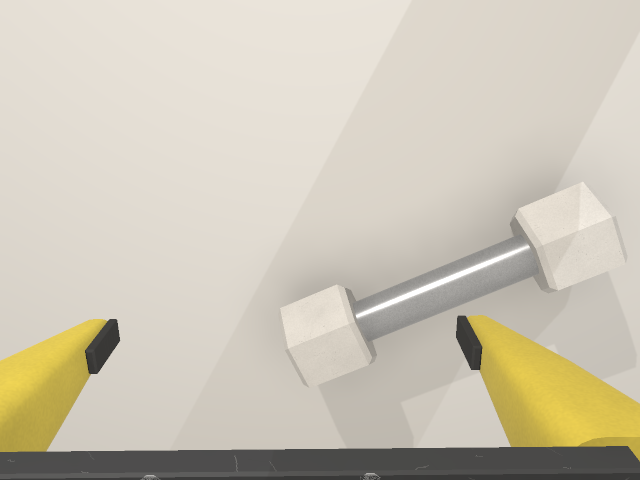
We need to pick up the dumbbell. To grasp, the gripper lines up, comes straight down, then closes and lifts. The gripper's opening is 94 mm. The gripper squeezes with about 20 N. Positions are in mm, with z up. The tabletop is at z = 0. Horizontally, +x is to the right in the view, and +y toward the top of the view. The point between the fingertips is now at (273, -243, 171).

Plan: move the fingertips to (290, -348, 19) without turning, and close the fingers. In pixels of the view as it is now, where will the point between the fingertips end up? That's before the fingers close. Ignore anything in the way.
(332, 364)

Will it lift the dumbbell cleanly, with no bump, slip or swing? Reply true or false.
false

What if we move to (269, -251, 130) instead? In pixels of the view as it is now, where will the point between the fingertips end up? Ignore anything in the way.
(283, 292)

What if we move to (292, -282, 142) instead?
(346, 386)

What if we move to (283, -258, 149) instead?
(323, 336)

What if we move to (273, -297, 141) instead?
(295, 421)

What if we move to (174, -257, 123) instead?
(28, 298)

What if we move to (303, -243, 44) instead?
(362, 205)
